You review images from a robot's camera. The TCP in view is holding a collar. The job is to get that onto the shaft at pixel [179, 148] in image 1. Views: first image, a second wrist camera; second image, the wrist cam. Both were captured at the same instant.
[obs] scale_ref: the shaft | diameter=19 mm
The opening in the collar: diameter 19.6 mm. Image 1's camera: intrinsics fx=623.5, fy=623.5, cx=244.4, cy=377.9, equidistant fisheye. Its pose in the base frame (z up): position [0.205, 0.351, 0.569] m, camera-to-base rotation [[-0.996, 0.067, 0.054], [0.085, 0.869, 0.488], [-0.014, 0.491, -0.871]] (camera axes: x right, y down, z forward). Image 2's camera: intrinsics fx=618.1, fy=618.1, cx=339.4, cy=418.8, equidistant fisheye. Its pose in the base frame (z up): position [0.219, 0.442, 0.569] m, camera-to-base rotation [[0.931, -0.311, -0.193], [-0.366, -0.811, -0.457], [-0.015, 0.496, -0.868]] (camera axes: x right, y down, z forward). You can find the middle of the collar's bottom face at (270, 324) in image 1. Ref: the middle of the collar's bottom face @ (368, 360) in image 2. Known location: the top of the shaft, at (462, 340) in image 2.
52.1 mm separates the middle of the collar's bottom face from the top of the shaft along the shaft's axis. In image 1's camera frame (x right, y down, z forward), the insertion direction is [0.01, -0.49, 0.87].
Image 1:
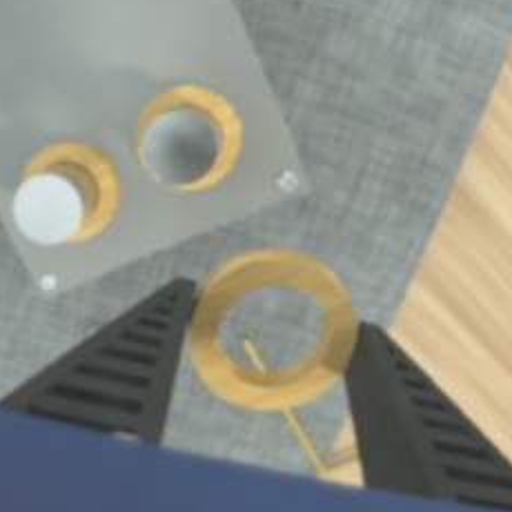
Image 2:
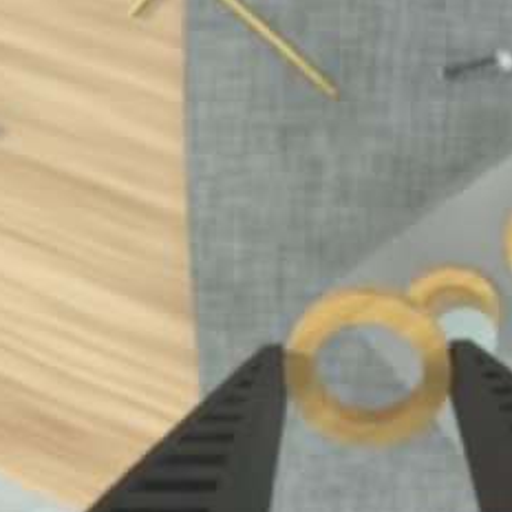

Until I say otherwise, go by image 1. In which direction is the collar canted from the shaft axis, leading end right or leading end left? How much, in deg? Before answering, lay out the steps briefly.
Leading end at (270, 324)
10 mm back along its center line: (277, 350)
If it were straight, that would be at (271, 349)
The difference has a component of 6.2 px right
At about 6.06 px/mm, that's 6.2 / 6.06 = 1.0 mm
Its rear end leans asin(1.0 / 10) = 6° that way, so its leading end points left
Final answer: Left, 6 degrees
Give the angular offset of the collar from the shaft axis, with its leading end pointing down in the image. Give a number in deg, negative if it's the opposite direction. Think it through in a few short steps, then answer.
Leading end at (270, 324)
10 mm back along its center line: (277, 350)
If it were straight, that would be at (271, 349)
The difference has a component of 1.1 px down in the image
At about 5.41 px/mm, that's 1.1 / 5.41 = 0.2 mm
Its rear end leans asin(0.2 / 10) = 1° that way, so its leading end points up in the image
Final answer: -1
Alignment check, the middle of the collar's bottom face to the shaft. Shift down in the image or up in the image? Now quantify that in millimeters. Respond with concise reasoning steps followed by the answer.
Leading end at (270, 324), shaft at (179, 148)
Gap along the axis ≈ 52.1 mm
Pushed straight on, it lands at (265, 240)
Its miss has a component of 92.9 px down in the image
Scale that way ≈ 3.86 px/mm
Offset = 92.9 / 3.86 = 24.1 mm
Final answer: Up, 24.1 mm
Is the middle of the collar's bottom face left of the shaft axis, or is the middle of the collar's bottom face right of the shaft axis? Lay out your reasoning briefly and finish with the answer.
Leading end at (270, 324), shaft at (179, 148)
Gap along the axis ≈ 52.1 mm
Pushed straight on, it lands at (265, 240)
Its miss has a component of 85.1 px right
Scale that way ≈ 4.01 px/mm
Offset = 85.1 / 4.01 = 21.2 mm
Final answer: Right
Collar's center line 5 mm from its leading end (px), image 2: (366, 373)
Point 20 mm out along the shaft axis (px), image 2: (476, 372)
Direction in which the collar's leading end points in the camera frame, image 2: [0.12, -0.50, 0.86]
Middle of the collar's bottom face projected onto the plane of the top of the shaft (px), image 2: (363, 278)
